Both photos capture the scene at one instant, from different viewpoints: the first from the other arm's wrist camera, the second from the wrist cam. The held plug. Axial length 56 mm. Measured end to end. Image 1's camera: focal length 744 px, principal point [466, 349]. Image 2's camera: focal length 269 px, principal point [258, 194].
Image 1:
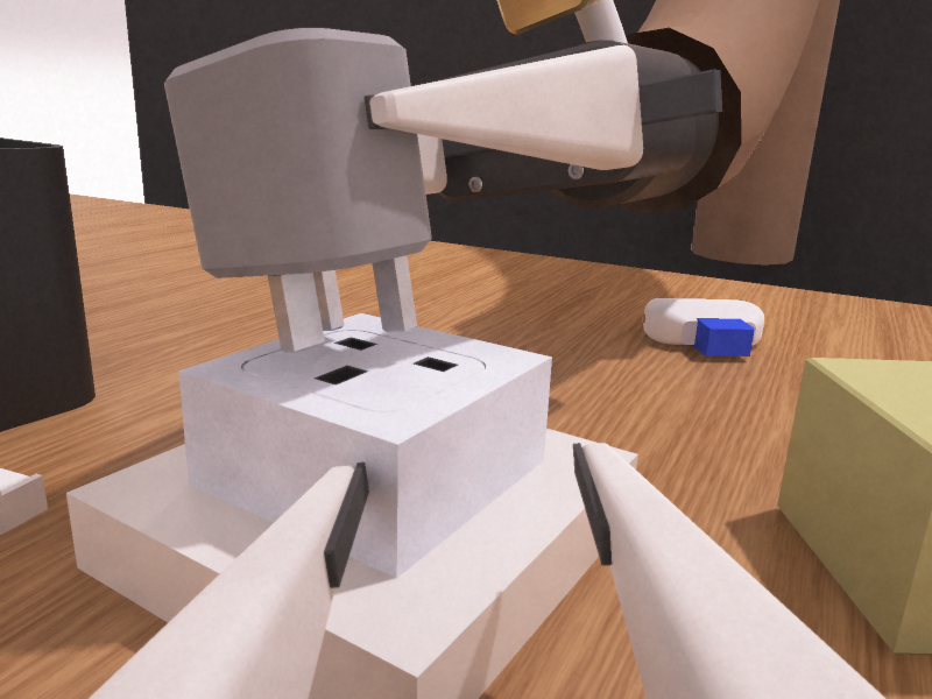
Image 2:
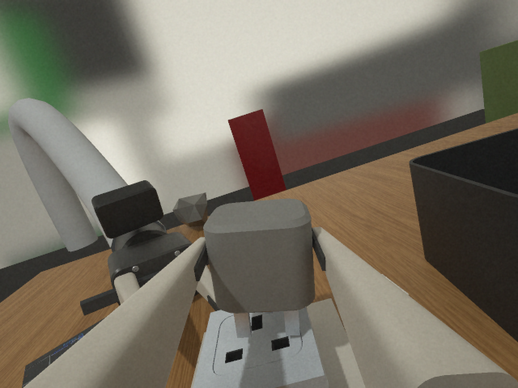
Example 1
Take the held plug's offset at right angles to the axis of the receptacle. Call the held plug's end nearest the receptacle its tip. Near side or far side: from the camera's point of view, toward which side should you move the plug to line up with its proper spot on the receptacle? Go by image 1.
Near side

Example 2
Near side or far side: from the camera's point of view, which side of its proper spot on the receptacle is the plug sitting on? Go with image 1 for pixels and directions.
Far side

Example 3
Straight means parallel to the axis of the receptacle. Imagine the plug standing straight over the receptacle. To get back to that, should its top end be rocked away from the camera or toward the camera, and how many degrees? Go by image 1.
Toward the camera, 8 degrees.

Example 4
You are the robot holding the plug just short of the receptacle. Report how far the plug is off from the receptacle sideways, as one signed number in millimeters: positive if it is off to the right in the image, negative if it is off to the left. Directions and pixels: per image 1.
-7.1 mm

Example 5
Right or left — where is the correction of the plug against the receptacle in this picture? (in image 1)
Right

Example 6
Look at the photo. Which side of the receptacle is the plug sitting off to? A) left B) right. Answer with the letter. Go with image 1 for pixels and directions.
A

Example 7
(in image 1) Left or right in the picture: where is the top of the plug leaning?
Left

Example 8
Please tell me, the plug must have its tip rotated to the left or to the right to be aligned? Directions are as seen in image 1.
To the left.

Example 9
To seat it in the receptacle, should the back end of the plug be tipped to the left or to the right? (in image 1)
right
